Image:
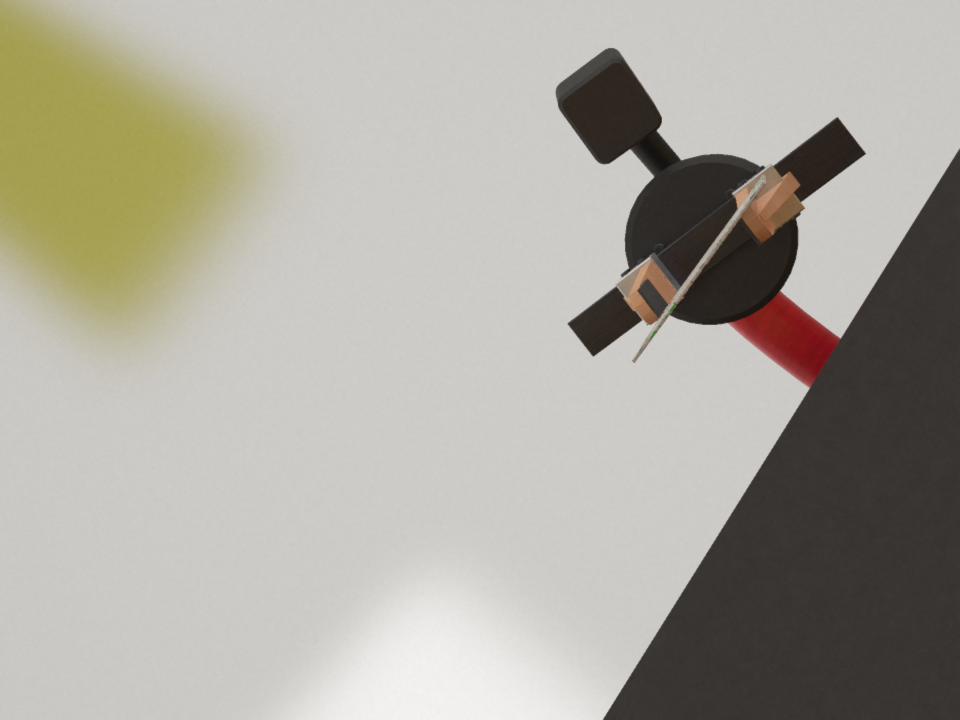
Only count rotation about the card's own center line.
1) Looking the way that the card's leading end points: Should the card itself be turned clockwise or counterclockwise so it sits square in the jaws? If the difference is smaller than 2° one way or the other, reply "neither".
Counterclockwise
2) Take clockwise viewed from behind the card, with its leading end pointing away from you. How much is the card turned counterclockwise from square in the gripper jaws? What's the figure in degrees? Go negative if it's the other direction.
-17
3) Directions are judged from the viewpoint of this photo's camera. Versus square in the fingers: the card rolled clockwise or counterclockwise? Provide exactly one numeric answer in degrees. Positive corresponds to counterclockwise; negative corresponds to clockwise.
17
